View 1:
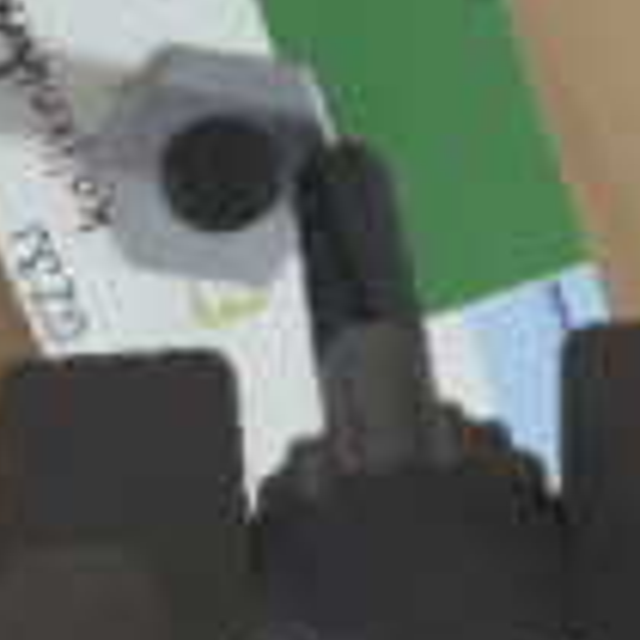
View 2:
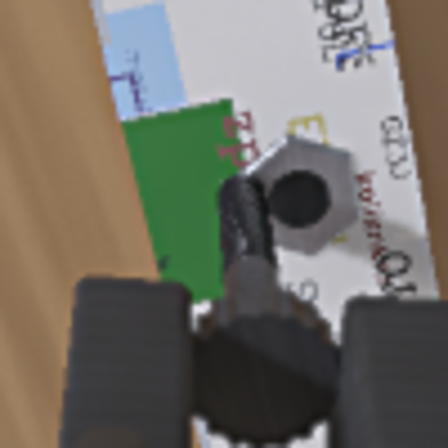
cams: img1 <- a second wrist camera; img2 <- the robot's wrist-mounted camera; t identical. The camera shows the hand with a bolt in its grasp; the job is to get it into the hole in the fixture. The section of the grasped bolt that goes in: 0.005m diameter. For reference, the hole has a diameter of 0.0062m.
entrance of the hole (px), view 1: (220, 175)
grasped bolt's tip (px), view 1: (341, 186)
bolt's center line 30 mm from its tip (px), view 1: (394, 487)
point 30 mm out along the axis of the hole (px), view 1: (243, 471)
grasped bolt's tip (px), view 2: (242, 196)
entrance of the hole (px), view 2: (299, 199)
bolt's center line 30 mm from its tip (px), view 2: (257, 331)
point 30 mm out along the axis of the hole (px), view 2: (326, 334)
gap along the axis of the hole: 1 mm
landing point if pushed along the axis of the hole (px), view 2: (241, 191)
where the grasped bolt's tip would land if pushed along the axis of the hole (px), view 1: (340, 175)
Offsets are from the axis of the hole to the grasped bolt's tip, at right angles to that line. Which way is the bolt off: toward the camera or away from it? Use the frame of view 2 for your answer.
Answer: Toward the camera, 2 mm.
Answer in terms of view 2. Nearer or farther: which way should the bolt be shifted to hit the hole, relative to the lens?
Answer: Farther
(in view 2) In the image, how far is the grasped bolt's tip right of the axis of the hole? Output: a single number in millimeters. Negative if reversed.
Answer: -5
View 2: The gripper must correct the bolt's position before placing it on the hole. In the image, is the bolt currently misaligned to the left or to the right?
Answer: To the left
